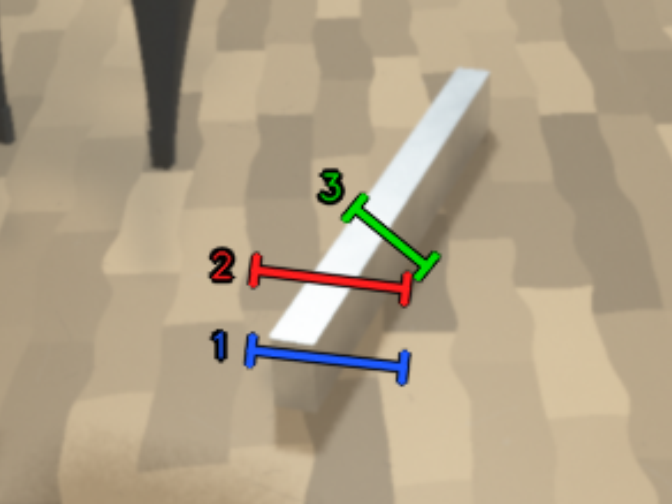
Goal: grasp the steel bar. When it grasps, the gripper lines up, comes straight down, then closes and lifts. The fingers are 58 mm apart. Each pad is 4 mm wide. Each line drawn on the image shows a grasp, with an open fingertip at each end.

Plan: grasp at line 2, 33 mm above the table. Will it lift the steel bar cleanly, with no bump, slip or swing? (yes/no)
no
